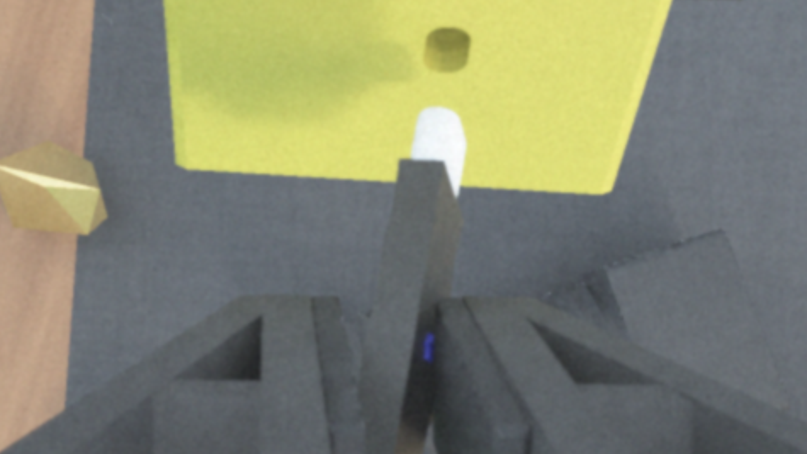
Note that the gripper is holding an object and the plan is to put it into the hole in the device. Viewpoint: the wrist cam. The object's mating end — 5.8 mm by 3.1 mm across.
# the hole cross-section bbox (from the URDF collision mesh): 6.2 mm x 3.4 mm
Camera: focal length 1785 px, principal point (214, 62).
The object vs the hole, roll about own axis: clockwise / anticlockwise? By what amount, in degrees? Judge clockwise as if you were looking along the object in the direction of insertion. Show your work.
Across its tip, its midline runs from (422, 128) to (462, 129)
Matched to the hole, that would run from (422, 125) to (462, 132)
So it's rolled about 15° anticlockwise
Final answer: 15 deg anticlockwise

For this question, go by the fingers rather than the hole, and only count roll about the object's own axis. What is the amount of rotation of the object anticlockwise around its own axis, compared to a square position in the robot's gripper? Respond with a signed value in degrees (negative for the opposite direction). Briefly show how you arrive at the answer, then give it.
Across its tip, its midline runs from (422, 128) to (462, 129)
Square in the fingers, that would run from (422, 125) to (462, 132)
So it's rolled about 15° anticlockwise
Final answer: 15

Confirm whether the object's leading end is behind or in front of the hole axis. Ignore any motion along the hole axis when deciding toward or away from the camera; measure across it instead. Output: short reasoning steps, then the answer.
Tip at (442, 128), hole at (446, 50)
Gap along the axis ≈ 6.1 mm
Pushed straight in, it lands at (443, 61)
Its miss has a component of 11.3 px away from the viewer
Scale that way ≈ 7.5 px/mm
Offset = 11.3 / 7.5 = 1.5 mm
Final answer: behind

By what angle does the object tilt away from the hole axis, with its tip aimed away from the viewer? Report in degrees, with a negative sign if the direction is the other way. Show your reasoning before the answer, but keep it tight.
If it were straight, the object would be seen about 57° from end-on
It's seen about 57° from end-on
Its back end leans 57 - 57 = 0°
Final answer: 0

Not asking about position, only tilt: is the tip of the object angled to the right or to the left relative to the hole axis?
right

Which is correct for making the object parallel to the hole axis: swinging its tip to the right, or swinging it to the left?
left

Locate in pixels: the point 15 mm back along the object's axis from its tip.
(411, 305)

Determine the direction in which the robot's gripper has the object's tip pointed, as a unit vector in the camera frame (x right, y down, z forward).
[0.22, -0.80, 0.55]

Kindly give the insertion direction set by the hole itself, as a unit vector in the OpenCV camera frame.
[0.08, -0.82, 0.56]
